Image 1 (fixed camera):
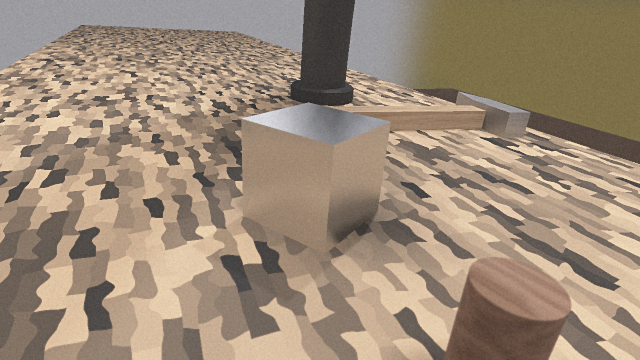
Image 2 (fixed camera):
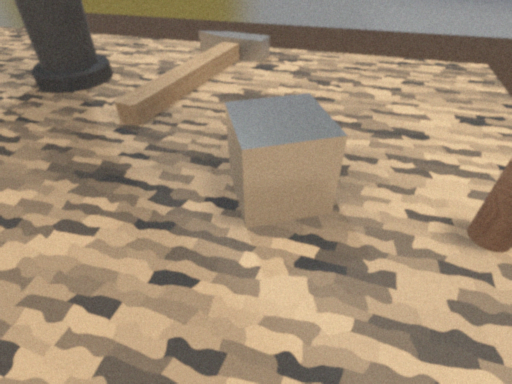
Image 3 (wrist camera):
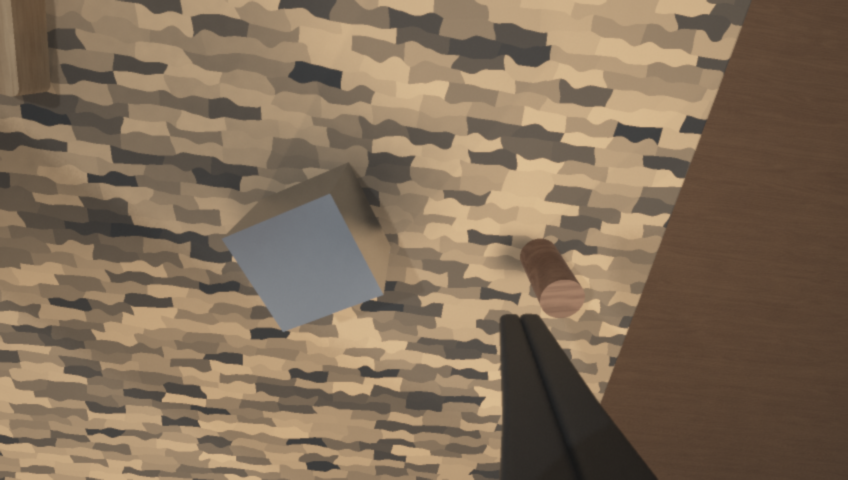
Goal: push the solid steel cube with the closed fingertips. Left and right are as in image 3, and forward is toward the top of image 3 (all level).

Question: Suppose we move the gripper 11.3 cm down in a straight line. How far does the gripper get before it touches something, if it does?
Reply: All the way
